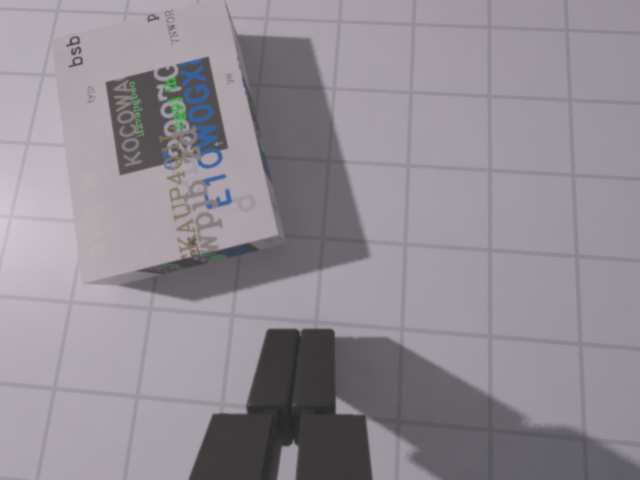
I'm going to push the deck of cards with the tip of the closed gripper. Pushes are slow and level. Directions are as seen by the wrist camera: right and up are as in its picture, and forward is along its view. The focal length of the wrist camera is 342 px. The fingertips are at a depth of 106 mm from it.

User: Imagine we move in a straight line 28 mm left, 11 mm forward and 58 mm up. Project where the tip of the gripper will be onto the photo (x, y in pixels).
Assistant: (222, 168)

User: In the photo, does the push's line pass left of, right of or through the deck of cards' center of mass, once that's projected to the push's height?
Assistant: Right of it

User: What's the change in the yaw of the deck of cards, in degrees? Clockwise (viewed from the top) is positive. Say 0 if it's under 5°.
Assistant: -8

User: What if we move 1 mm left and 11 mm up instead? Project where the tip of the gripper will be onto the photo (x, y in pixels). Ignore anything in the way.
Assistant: (296, 312)

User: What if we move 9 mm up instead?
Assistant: (301, 318)
